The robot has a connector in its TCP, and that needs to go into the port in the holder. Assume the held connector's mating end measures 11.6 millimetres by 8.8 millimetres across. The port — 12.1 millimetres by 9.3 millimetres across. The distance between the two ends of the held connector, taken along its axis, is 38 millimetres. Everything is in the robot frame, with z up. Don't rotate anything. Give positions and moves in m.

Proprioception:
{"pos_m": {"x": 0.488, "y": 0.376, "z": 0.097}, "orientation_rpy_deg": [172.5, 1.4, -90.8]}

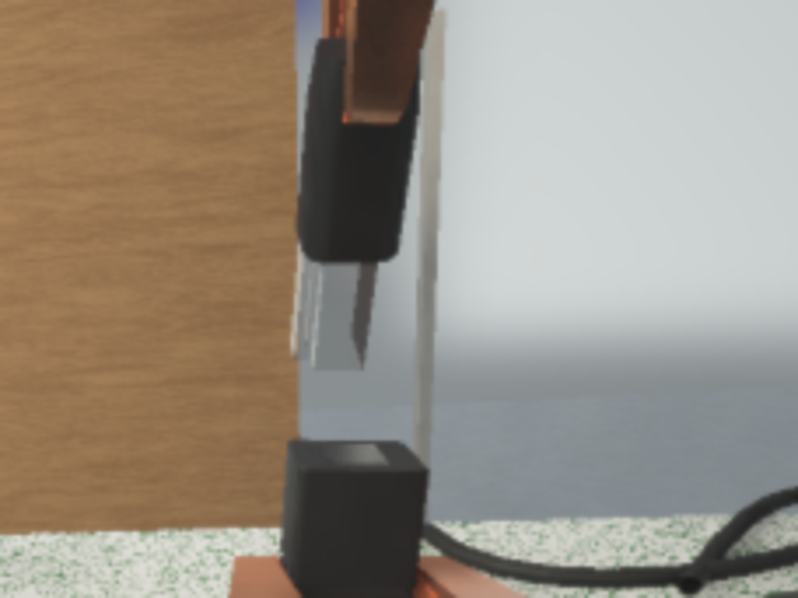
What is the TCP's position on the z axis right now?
0.097

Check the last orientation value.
[172.5, 1.4, -90.8]
